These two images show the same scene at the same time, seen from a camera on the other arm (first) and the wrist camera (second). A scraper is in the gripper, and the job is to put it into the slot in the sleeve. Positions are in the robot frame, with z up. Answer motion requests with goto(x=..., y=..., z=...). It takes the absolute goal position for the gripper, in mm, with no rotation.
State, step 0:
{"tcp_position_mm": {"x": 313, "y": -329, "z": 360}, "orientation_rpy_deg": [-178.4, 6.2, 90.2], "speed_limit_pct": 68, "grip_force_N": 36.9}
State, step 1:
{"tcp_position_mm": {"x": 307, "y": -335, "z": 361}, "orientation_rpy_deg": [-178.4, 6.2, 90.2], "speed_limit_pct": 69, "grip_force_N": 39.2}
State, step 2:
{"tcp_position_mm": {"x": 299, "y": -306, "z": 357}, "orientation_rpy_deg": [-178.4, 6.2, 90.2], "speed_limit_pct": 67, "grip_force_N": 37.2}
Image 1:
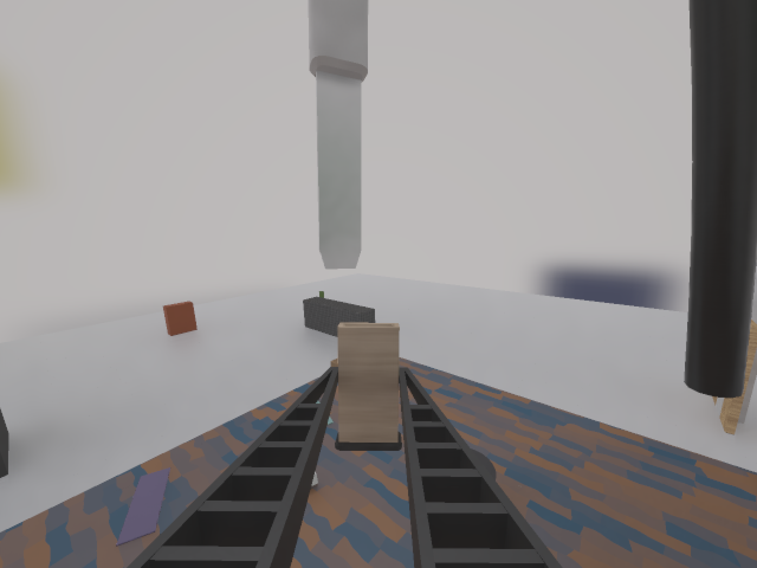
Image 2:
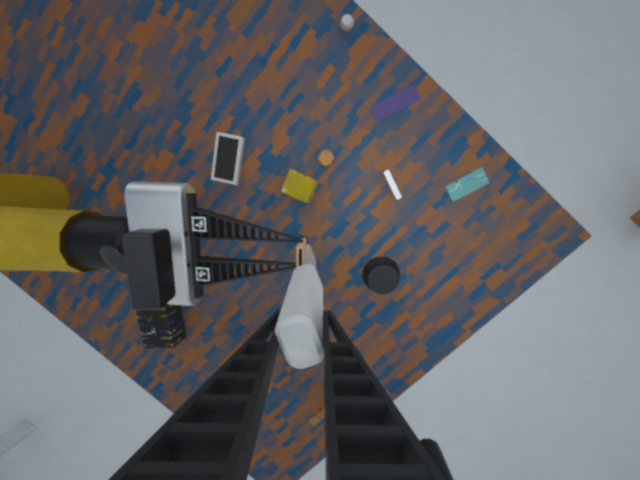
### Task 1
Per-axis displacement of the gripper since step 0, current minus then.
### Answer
{"x": -14, "y": 23, "z": -3}
